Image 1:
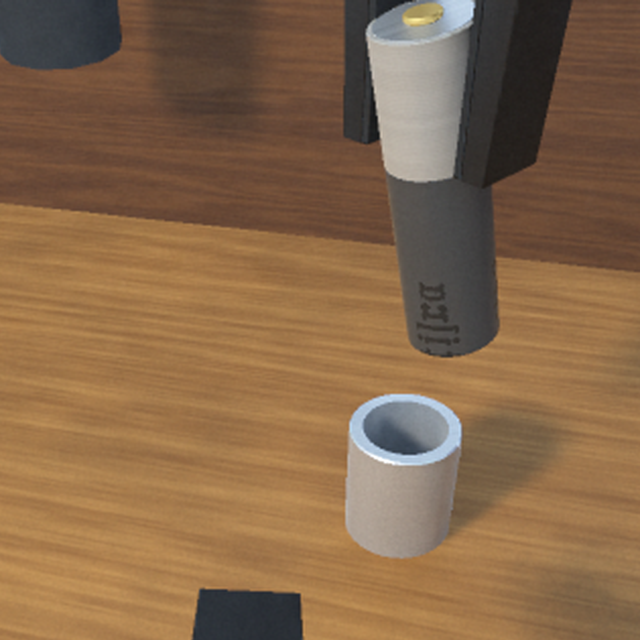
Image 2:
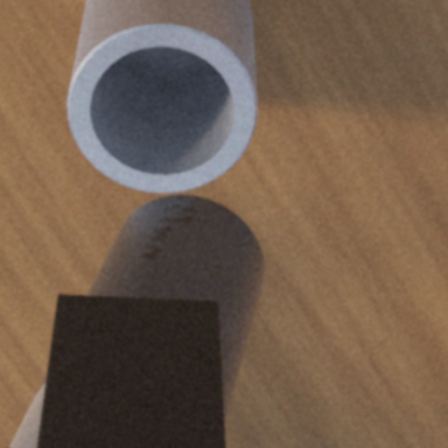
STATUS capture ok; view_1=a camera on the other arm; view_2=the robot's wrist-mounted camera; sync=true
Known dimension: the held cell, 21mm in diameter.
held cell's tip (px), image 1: (453, 330)
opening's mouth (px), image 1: (405, 427)
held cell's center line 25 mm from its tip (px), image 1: (444, 235)
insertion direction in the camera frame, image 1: [0.04, 0.73, 0.68]
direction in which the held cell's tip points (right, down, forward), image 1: [0.22, 0.69, 0.69]
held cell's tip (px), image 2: (188, 264)
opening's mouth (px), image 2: (162, 112)
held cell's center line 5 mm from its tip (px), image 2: (181, 281)
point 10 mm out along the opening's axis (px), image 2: (159, 143)
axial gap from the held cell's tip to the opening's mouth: 30.4 mm
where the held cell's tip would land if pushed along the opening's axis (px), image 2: (191, 155)
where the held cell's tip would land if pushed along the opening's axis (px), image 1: (439, 431)
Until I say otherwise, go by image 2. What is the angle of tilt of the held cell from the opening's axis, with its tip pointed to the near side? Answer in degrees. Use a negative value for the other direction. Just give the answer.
-6
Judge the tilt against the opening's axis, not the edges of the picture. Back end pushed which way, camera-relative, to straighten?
Away from the camera.
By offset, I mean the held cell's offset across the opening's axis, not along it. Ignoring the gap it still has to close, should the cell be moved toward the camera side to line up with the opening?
Yes
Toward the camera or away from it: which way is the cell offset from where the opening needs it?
Away
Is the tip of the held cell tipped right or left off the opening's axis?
right
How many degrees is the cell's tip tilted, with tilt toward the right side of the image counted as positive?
9°
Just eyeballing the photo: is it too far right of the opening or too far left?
It's too far right.
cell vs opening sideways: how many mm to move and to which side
4.8 mm, left
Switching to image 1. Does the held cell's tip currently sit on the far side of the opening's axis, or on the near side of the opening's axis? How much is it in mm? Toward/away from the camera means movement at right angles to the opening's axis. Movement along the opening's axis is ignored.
0.4 mm to the near side
